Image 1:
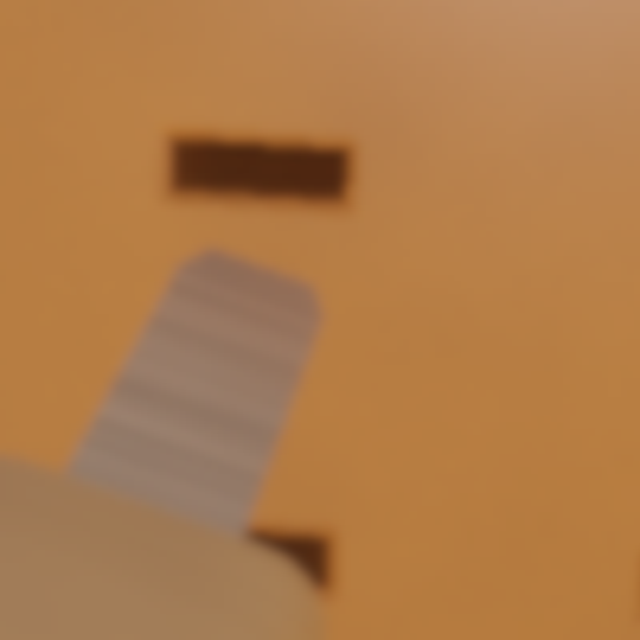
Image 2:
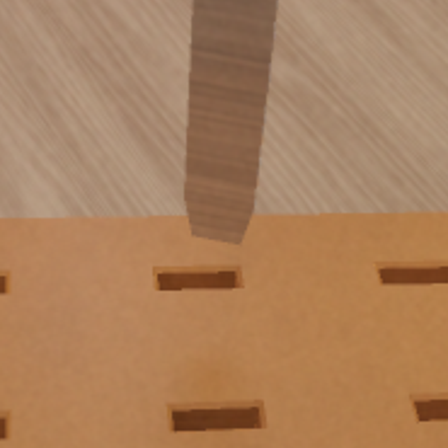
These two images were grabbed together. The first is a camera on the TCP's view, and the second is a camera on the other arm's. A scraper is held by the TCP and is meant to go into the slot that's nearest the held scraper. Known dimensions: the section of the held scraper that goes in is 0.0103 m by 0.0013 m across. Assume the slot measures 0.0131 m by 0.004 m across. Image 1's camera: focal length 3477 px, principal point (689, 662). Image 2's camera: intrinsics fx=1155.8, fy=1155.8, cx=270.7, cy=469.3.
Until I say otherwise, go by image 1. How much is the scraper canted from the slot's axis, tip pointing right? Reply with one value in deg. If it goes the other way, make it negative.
1.0

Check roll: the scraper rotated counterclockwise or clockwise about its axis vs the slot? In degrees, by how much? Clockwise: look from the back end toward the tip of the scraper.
16.9 deg clockwise

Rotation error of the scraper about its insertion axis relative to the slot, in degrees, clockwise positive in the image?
+16.9

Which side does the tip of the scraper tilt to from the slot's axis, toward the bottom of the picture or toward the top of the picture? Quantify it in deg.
5.2 deg up

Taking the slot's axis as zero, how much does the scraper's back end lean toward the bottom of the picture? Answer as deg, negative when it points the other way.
5.2

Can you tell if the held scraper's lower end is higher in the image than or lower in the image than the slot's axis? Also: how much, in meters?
0.005 m lower

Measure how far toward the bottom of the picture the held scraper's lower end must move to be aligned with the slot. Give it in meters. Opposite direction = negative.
-0.005
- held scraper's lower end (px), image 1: (261, 270)
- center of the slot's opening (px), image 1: (257, 170)
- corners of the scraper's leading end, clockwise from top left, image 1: (211, 247), (313, 285), (310, 293), (209, 255)
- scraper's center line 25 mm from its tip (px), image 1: (219, 363)
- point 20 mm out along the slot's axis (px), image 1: (230, 205)
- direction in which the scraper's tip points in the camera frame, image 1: [-0.01, -0.34, 0.94]
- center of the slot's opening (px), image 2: (198, 277)
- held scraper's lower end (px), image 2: (216, 239)
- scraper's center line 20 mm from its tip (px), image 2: (224, 137)
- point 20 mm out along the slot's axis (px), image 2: (204, 179)
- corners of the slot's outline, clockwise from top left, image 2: (157, 269), (236, 268), (239, 285), (159, 287)
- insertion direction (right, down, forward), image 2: [-0.10, 0.60, 0.79]
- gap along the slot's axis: 0.013 m
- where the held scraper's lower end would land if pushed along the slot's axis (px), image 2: (211, 300)
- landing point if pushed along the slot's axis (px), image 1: (277, 244)

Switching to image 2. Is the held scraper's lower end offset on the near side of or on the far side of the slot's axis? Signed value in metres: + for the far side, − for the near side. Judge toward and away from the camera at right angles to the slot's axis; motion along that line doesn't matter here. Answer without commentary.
-0.005
